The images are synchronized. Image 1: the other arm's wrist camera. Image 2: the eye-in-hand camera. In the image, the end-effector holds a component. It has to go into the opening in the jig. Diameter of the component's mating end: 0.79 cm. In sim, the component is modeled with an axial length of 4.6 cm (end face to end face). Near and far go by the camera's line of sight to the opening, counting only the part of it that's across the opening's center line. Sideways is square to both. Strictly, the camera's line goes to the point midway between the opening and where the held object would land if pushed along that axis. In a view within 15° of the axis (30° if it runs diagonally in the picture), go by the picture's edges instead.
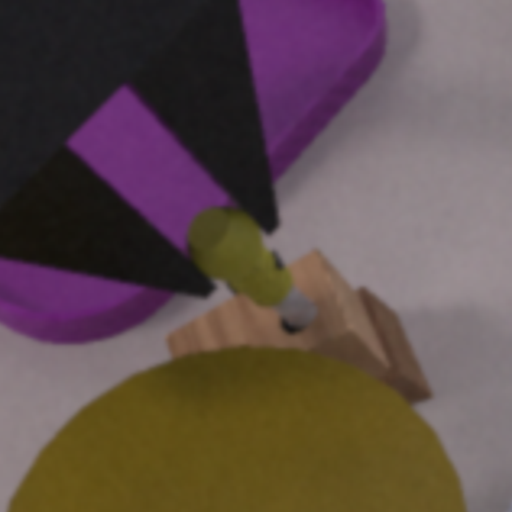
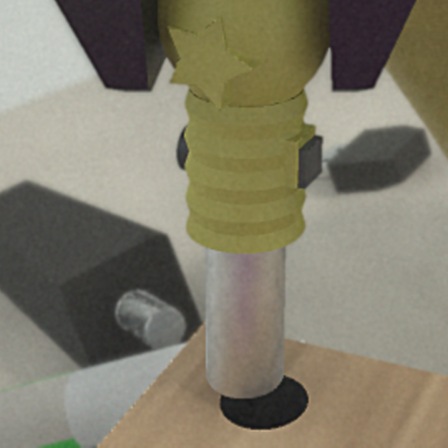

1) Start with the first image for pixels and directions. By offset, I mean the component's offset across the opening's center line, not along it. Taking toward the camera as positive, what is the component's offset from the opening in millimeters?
1.9 mm
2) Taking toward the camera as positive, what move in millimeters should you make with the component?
-1.9 mm
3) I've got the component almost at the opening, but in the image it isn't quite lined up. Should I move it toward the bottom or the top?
bottom
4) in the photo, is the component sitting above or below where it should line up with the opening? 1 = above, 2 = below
1
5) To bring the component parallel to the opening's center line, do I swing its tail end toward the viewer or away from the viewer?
away
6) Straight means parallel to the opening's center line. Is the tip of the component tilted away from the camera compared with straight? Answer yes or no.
yes
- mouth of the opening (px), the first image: [295, 318]
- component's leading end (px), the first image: [302, 314]
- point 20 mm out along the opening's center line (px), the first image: [257, 282]
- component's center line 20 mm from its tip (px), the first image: [265, 280]
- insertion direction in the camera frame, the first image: [0.35, 0.34, 0.87]
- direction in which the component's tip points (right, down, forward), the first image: [0.34, 0.30, 0.89]
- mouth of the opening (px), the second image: [264, 400]
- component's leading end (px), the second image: [245, 376]
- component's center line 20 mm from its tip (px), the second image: [246, 200]
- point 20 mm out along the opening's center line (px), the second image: [260, 227]
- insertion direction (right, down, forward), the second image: [-0.02, 0.94, 0.34]
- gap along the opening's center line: 0.0015 m
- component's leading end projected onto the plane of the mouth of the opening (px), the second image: [245, 388]
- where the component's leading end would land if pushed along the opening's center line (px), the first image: [305, 316]
